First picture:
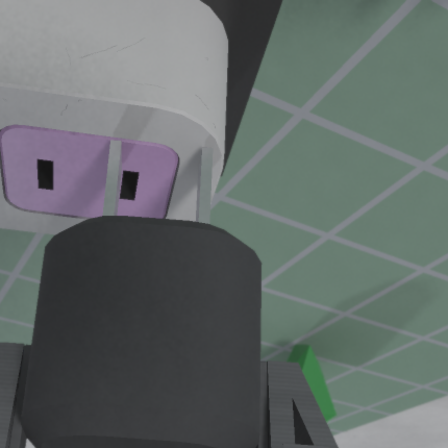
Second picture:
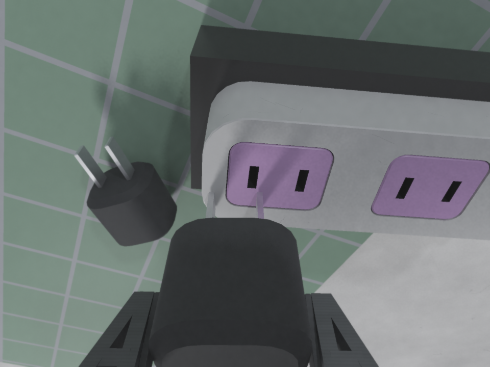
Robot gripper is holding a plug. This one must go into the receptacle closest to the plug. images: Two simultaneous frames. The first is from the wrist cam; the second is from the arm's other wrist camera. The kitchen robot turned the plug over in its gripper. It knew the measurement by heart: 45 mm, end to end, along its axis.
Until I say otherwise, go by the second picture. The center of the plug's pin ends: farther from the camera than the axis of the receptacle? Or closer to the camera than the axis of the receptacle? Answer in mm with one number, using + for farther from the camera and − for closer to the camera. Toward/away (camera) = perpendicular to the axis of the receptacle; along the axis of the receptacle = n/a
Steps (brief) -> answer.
The second picture: tip at (235,199), receptacle at (277,179)
The first picture: tip at (160,156), receptacle at (87,180)
Let g be the gap along the axis, d the offset away from the second picture's camera, and s the offset to the right in the second picture
s ≈ -11.2 mm
In the second picture it looks 4.2 mm out along the axis: 0.62 g + 0.78 d + 0.08 s = 4.2
In the first picture it looks -4.8 mm out along the axis: 0.81 g - 0.58 d + 0.1 s = -4.8
Solving: g = 0.1 mm, d = 6.5 mm
=> 6.5
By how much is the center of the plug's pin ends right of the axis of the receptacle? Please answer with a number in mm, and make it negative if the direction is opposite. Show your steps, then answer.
Tip at (235,199), receptacle at (277,179)
Gap along the axis ≈ 0.1 mm
Pushed straight in, it lands at (235,199)
Its miss has a component of 42.5 px left
Scale that way ≈ 3.78 px/mm
Offset = 42.5 / 3.78 = 11.2 mm
=> -11.2
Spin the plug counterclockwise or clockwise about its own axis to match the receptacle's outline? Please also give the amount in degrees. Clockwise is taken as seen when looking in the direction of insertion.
5 deg clockwise
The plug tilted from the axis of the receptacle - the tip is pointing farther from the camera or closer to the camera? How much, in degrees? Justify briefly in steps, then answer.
If it were straight, the plug would be seen about 42° from end-on
It's seen about 42° from end-on
Its rear end leans 42 - 42 = 0°
=> 0 deg
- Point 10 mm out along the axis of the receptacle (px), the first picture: (80,237)
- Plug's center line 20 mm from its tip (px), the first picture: (151,280)
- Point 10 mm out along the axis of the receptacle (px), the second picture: (280,205)
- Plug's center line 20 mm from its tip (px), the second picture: (234,258)
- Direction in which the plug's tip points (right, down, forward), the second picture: [0.00, -0.63, 0.78]
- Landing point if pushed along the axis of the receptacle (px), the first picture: (161,155)
